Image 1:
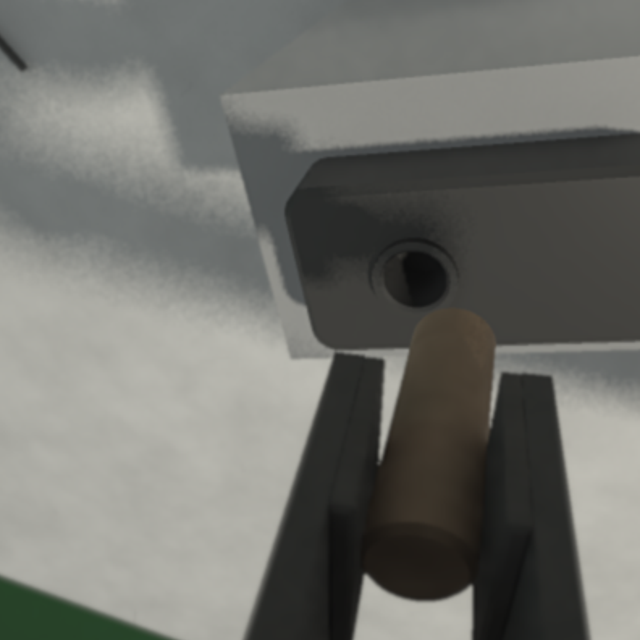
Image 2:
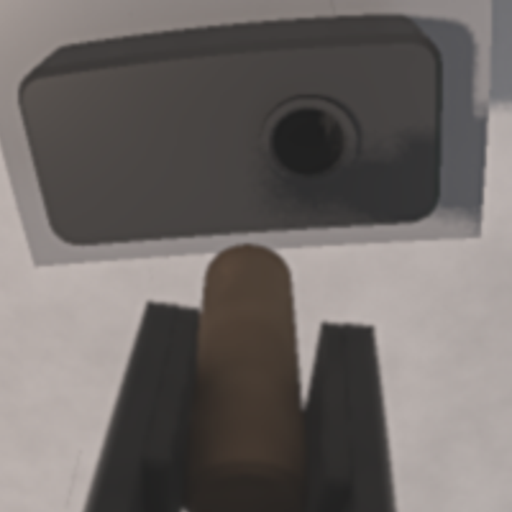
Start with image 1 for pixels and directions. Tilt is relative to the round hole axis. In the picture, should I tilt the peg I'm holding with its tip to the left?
Yes
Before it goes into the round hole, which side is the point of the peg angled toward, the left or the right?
It's angled toward the right.
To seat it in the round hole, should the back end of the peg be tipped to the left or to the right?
right
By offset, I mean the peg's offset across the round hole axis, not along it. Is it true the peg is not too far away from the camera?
Yes
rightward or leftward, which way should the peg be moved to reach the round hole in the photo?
leftward
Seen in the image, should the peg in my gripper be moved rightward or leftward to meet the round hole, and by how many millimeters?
Leftward, 8 mm
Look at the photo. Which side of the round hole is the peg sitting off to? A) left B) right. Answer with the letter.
B
